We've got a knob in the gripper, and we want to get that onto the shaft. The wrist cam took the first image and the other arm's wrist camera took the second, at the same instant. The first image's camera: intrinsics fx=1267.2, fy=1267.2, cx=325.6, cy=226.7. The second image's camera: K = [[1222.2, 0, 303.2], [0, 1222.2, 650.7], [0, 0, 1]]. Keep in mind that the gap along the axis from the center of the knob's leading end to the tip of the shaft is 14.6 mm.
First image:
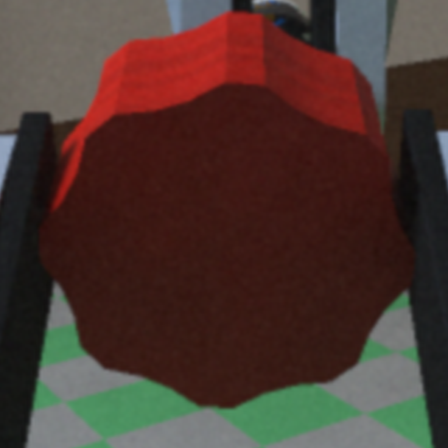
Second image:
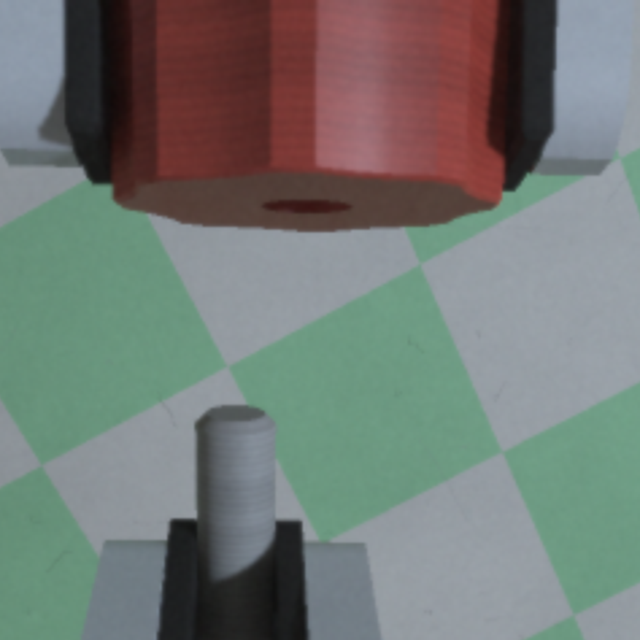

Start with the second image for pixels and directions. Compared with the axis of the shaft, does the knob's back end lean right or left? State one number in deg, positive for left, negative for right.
0

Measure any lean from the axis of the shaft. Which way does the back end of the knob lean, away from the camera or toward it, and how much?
Away from the camera, 15 degrees.

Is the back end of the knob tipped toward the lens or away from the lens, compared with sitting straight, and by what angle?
Away from the lens, 15°
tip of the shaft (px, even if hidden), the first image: (287, 135)
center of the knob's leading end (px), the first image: (231, 168)
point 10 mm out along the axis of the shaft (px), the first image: (290, 153)
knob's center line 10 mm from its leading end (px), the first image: (229, 227)
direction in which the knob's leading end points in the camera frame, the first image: [-0.06, -0.48, 0.87]
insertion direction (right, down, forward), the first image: [-0.05, -0.23, 0.97]
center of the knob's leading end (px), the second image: (306, 206)
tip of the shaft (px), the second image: (235, 413)
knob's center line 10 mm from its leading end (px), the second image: (308, 51)
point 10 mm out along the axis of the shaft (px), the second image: (235, 274)
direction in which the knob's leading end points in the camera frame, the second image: [-0.01, 0.98, 0.20]
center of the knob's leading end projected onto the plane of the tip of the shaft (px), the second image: (301, 412)
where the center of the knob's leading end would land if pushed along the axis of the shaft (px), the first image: (233, 139)

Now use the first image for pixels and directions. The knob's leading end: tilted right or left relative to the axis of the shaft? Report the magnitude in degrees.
0°
